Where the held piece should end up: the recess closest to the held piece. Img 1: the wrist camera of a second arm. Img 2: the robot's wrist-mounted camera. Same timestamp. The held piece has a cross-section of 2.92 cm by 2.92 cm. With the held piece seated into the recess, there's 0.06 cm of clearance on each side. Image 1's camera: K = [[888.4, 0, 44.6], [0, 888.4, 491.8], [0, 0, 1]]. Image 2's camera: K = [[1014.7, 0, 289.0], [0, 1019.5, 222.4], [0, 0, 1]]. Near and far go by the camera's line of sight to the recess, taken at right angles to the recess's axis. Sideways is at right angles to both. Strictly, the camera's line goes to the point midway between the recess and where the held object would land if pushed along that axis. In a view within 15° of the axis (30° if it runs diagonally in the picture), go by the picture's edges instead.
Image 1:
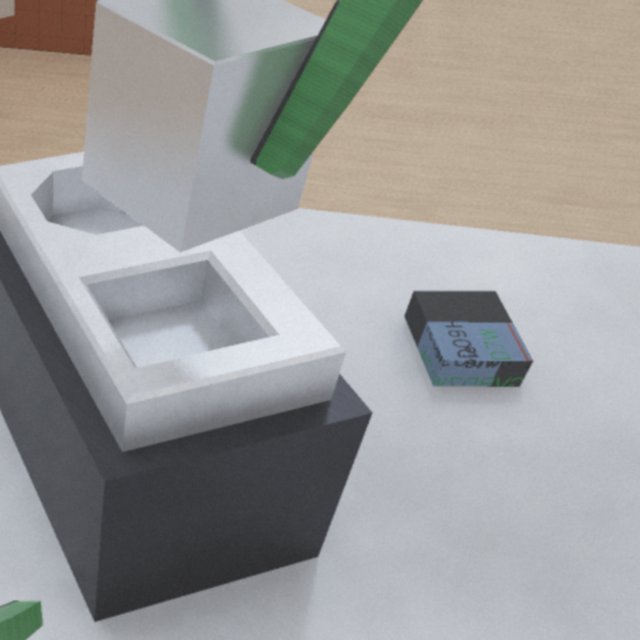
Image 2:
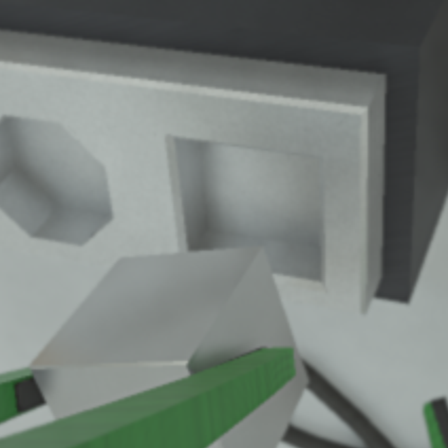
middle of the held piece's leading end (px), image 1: [188, 196]
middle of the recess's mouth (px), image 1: [175, 305]
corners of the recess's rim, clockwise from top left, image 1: [86, 279], [208, 254], [271, 332], [138, 362]
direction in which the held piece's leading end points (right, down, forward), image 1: [-0.05, 0.68, 0.73]
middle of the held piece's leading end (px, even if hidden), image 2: [215, 318]
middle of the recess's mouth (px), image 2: [247, 215]
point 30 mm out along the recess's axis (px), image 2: [190, 306]
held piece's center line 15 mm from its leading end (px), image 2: [182, 369]
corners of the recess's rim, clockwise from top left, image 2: [171, 141], [316, 162], [319, 286], [185, 262]
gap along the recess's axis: 28.9 mm
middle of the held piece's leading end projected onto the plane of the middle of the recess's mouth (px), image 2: [267, 229]
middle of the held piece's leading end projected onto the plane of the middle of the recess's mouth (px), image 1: [172, 318]
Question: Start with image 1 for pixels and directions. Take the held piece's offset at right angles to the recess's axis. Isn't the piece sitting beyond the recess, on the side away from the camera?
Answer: No
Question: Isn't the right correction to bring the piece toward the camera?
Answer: No
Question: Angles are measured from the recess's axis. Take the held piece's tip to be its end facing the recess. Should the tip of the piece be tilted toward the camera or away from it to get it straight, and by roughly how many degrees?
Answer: Away from the camera, 2°
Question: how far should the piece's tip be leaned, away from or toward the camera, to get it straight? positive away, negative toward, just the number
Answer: +2°
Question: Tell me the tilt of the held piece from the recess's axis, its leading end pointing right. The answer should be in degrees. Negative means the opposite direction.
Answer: -2
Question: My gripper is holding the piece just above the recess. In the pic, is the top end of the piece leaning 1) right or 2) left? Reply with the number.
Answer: 1
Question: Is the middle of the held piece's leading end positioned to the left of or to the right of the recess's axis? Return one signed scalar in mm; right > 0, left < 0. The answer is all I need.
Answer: -0.4
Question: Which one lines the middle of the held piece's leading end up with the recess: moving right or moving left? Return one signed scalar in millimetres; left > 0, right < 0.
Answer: -0.4
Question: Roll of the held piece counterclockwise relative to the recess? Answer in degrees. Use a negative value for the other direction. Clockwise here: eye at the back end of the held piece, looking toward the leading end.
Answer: 16
